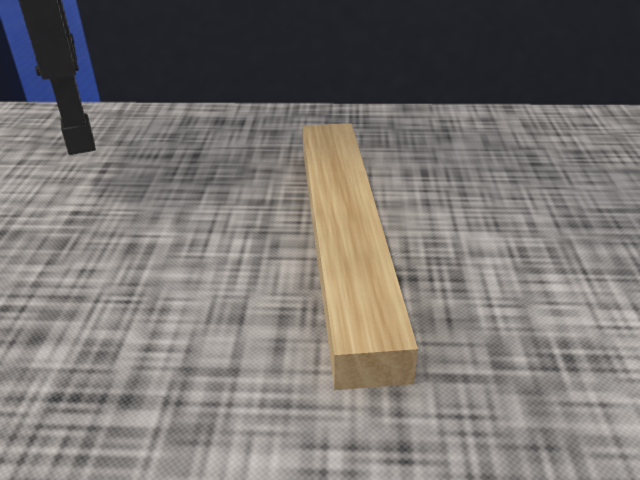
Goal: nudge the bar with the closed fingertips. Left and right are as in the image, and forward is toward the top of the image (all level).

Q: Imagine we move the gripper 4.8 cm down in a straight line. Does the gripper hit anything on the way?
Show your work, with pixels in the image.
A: Path of the gripper's tip: [81, 146] to [102, 223]
Height above the table: 2.6 cm to -2.2 cm
After 2.8 cm, a finger hits the table at [104, 190].
Answer: Yes.
